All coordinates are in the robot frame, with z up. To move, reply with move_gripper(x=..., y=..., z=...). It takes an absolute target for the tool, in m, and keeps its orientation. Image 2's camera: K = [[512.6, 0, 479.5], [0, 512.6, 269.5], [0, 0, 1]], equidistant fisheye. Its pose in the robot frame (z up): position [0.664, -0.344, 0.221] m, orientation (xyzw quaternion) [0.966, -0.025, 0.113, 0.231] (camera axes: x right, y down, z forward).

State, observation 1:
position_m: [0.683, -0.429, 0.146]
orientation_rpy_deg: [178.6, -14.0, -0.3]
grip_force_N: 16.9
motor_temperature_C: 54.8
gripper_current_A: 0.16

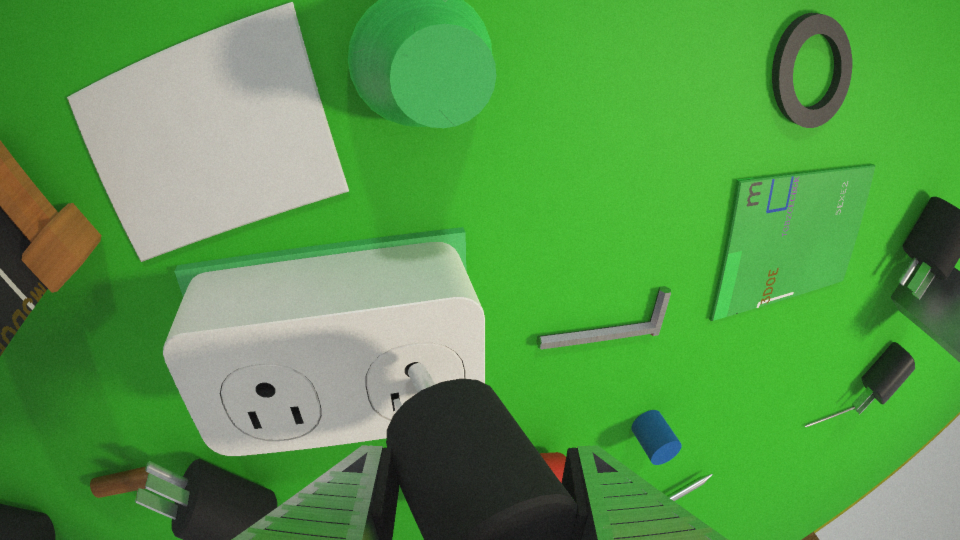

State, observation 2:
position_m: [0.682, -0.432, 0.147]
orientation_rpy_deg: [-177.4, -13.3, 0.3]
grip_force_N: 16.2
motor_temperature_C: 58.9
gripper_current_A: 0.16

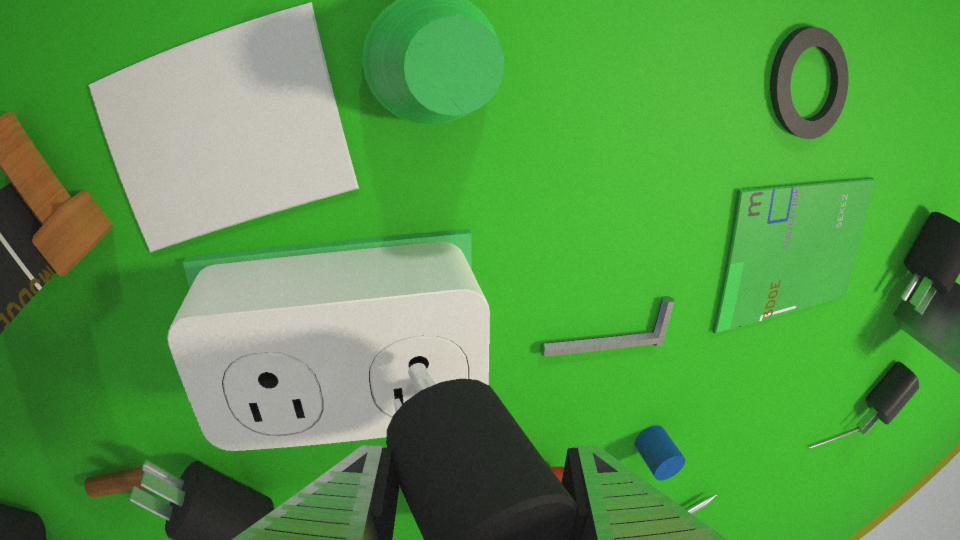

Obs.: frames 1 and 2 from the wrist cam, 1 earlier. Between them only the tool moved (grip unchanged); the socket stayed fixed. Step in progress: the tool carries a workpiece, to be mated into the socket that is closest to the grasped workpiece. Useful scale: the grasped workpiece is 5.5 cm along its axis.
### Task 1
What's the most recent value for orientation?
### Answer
[-177.4, -13.3, 0.3]

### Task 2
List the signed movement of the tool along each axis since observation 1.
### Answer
[-0.001, -0.003, 0.001]

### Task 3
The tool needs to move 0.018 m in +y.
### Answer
move_gripper(x=0.682, y=-0.414, z=0.147)
